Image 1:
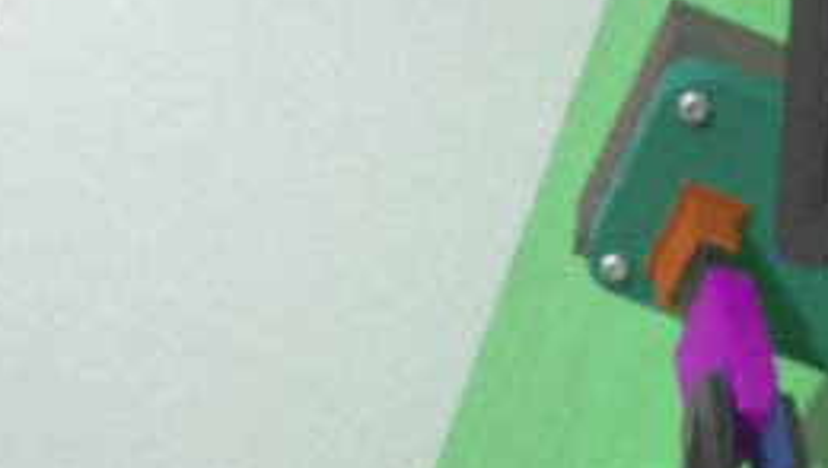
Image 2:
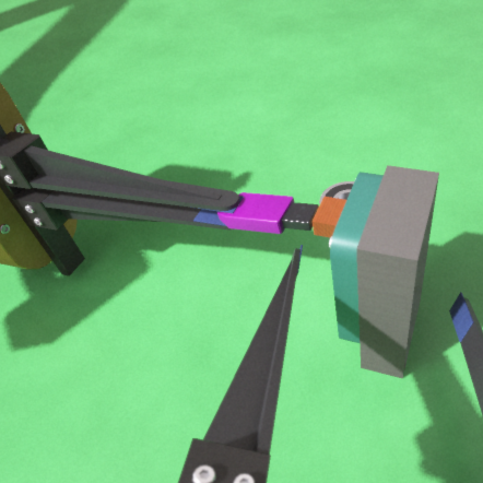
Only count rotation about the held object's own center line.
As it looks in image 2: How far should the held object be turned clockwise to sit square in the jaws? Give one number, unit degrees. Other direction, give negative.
0
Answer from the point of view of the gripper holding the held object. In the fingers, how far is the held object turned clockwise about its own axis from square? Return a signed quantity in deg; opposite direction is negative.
0
